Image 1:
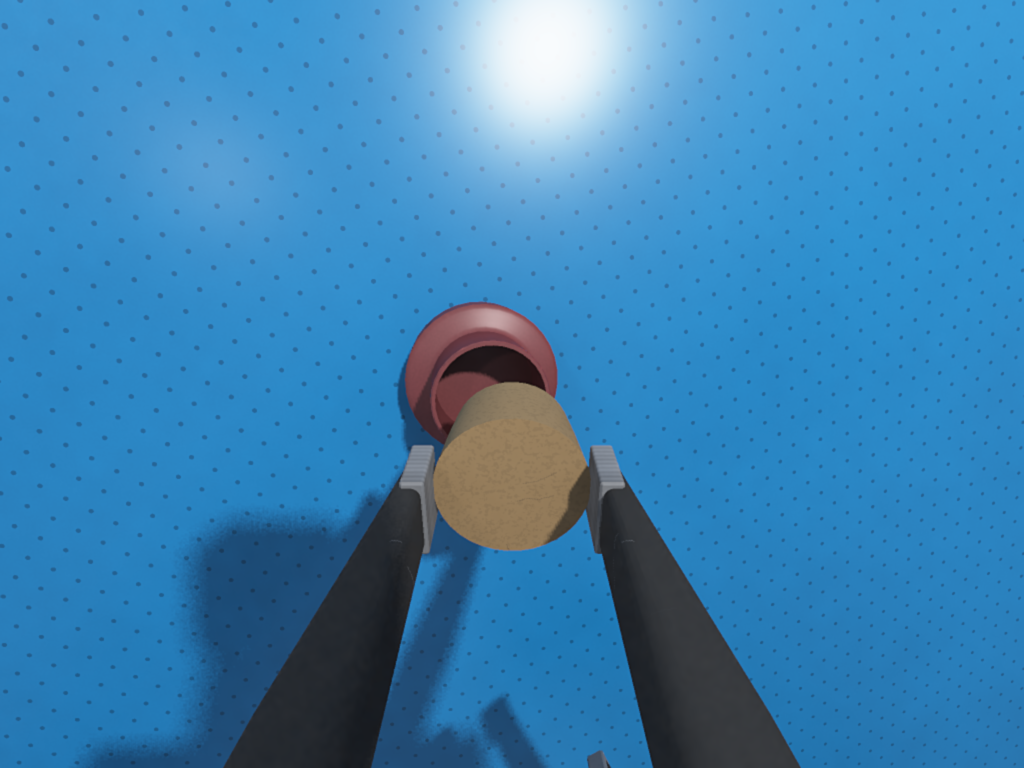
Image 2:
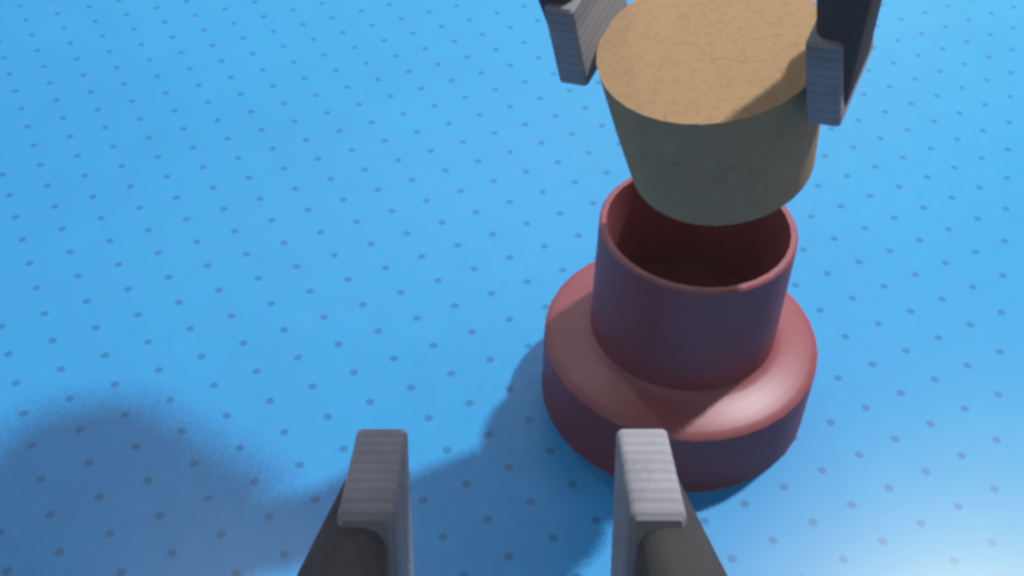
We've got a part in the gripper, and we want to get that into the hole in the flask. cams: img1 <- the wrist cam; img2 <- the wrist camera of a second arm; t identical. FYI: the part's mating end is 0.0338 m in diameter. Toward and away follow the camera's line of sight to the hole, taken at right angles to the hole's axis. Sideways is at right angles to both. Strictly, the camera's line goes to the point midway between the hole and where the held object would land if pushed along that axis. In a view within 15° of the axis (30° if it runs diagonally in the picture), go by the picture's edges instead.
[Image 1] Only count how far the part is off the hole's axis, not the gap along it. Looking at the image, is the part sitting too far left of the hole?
No
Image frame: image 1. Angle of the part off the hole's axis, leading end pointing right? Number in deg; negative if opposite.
12
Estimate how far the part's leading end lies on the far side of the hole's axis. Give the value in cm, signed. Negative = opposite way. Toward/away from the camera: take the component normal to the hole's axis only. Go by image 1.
0.56
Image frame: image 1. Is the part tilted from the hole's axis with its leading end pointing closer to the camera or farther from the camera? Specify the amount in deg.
closer, 8°
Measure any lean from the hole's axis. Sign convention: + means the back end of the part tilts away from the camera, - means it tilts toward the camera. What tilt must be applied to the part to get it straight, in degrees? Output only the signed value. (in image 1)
-8
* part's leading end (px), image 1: (511, 434)
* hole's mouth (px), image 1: (491, 400)
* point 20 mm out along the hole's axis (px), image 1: (499, 418)
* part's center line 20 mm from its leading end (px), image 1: (511, 476)
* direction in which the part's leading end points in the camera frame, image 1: [0.00, -0.40, 0.92]
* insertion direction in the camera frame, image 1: [-0.14, -0.21, 0.97]
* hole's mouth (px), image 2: (698, 224)
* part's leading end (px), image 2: (721, 157)
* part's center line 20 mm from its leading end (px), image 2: (713, 67)
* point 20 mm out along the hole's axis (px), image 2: (712, 136)
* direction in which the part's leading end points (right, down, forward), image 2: [0.20, 0.63, 0.75]
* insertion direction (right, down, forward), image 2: [-0.02, 0.73, 0.69]
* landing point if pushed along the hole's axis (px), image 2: (706, 244)
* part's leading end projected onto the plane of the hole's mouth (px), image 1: (502, 415)
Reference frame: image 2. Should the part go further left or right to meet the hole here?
left
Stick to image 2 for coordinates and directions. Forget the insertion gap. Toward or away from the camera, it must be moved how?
Away from the camera
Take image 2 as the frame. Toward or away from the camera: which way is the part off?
Toward the camera
